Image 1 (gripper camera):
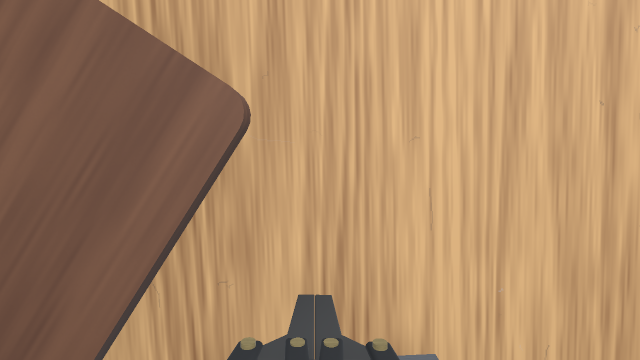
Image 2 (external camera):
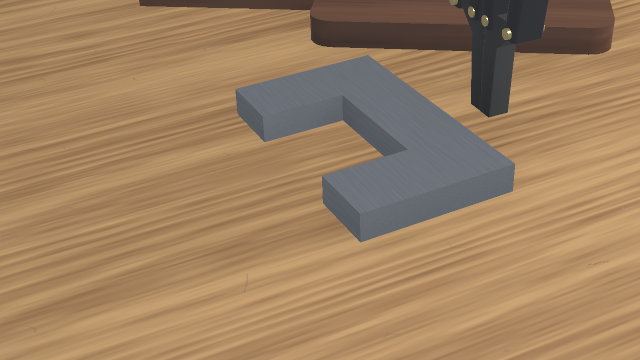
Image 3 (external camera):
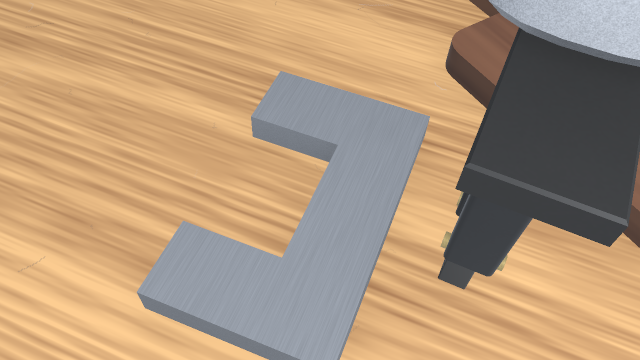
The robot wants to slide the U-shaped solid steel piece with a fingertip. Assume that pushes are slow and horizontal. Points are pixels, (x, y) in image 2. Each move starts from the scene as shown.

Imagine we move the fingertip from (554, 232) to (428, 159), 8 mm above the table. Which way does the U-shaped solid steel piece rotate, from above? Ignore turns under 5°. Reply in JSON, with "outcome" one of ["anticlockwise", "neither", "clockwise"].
{"outcome": "neither"}

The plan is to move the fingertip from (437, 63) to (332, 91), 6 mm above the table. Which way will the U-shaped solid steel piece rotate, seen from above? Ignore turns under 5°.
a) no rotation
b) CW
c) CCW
c

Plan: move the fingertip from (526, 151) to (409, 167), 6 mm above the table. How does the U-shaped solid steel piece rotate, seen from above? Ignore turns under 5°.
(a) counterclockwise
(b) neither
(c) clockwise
c

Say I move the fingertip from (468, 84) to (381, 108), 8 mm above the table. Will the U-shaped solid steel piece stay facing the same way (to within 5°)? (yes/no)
no

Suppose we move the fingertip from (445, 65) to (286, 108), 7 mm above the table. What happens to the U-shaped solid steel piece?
It slides, and turns counterclockwise by about 40° (seen from above).
